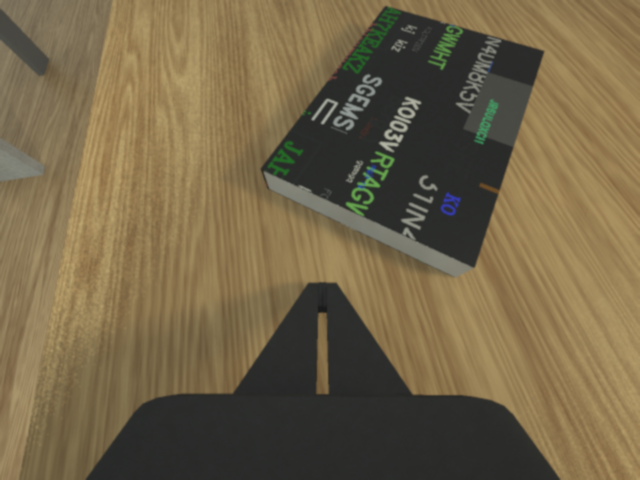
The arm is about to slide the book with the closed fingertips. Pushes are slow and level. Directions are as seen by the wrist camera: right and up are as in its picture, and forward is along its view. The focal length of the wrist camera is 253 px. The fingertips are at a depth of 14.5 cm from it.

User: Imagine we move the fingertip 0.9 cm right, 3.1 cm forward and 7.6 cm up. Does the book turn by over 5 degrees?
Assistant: Yes.
